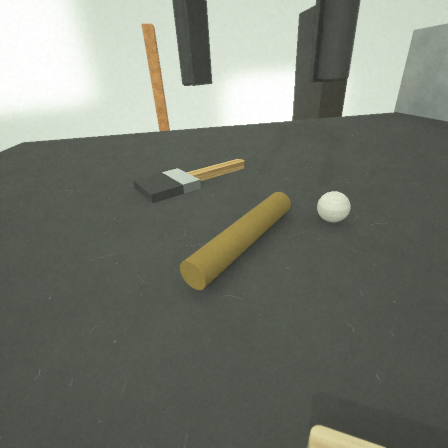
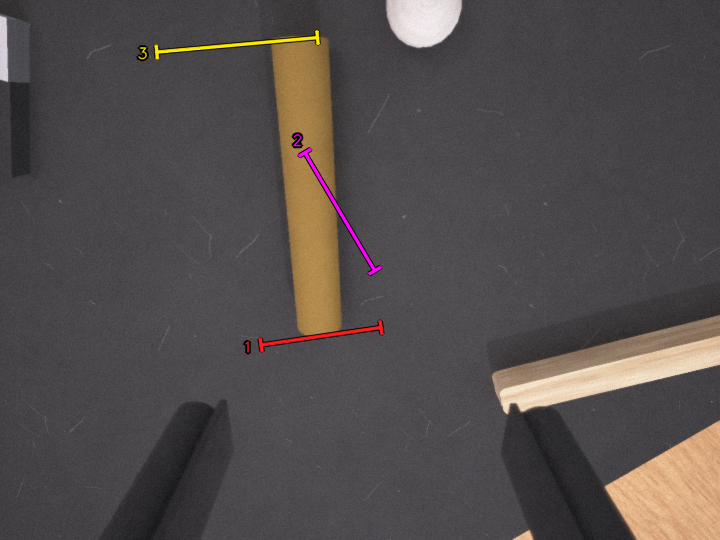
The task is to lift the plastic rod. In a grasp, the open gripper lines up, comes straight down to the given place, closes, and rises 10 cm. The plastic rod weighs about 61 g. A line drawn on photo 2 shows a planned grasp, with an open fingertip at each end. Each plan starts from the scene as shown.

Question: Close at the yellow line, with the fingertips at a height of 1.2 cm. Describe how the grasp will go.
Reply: A finger hits the plastic rod on the way in.

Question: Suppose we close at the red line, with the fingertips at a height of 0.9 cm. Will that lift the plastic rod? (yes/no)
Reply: no
